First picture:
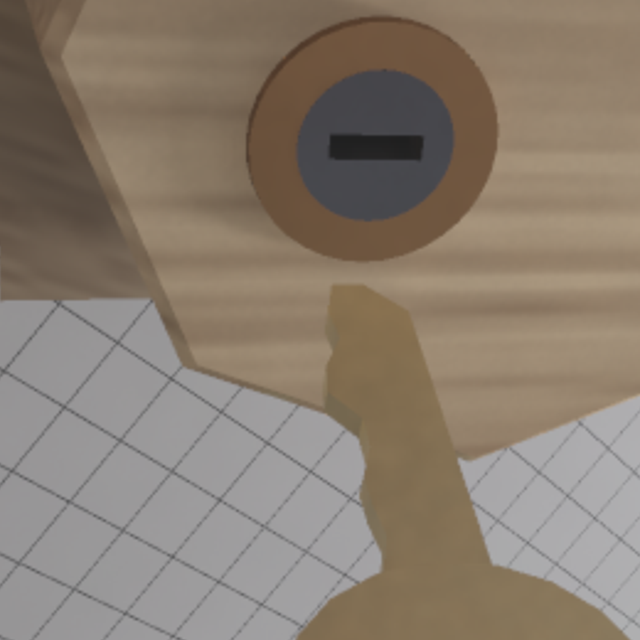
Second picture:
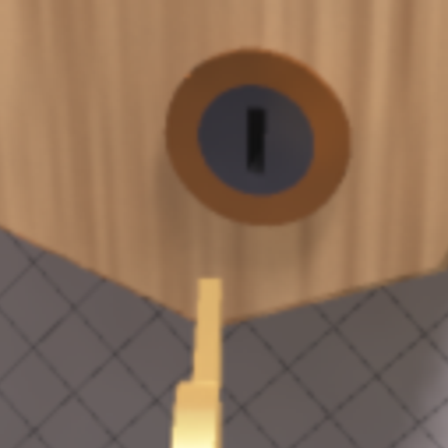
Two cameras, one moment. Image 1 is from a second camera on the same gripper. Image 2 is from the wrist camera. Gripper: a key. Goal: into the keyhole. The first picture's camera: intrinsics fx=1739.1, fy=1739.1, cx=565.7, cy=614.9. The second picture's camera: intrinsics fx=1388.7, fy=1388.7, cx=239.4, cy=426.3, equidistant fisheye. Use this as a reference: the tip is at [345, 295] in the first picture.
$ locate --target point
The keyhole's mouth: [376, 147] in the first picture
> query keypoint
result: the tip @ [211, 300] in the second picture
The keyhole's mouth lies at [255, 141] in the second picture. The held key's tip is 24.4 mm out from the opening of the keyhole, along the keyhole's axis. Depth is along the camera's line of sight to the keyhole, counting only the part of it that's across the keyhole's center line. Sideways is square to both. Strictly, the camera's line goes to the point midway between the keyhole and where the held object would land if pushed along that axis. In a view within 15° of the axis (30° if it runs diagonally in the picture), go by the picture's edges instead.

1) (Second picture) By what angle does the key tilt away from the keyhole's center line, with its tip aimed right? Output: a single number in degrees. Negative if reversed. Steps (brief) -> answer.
Tip at [211, 300]
20 mm back along its center line: [206, 402]
If it were straight, that would be at [158, 398]
The difference has a component of 43.0 px right
At about 10.47 px/mm, that's 43.0 / 10.47 = 4.1 mm
Its tail end leans asin(4.1 / 20) = 12° that way, so its tip points left
So: -12
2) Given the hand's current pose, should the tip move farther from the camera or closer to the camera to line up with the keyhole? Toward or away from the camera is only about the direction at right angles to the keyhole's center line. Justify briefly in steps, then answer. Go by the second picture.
The second picture: tip at [211, 300], keyhole at [255, 141]
The first picture: tip at [345, 295], keyhole at [376, 147]
Let g be the gap along the axis, d the offset away from the second picture's camera, and s the offset to the right in the second picture
s ≈ 4.8 mm
In the second picture it looks 17.0 mm out along the axis: 0.43 g + 0.9 d - 0.03 s = 17.0
In the first picture it looks 8.3 mm out along the axis: 0.49 g - 0.76 d + 0.42 s = 8.3
Solving: g = 24.3 mm, d = 7.4 mm
So: Closer
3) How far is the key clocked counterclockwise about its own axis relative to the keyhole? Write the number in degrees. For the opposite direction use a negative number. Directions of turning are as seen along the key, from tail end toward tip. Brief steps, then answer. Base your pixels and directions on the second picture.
Across its tip, its midline runs from [201, 300] to [221, 300]
Matched to the keyhole, that would run from [201, 300] to [221, 300]
So it's rolled about 0°
So: 0
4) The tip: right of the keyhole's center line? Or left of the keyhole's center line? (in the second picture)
Right
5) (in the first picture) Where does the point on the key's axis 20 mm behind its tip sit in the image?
[404, 489]
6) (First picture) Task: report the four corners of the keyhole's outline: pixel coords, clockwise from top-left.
[330, 133], [424, 135], [421, 160], [327, 159]
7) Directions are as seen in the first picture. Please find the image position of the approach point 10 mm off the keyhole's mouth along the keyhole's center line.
[406, 199]
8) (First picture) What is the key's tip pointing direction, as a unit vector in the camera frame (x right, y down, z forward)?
[-0.28, -0.79, 0.54]
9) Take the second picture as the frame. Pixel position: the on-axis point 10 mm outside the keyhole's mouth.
[235, 173]
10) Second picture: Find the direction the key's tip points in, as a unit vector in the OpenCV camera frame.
[0.01, -0.56, 0.83]
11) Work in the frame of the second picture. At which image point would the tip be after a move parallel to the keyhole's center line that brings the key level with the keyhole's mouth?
[262, 207]
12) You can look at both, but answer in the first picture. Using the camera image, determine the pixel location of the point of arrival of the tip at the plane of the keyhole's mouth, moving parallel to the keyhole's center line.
[278, 155]
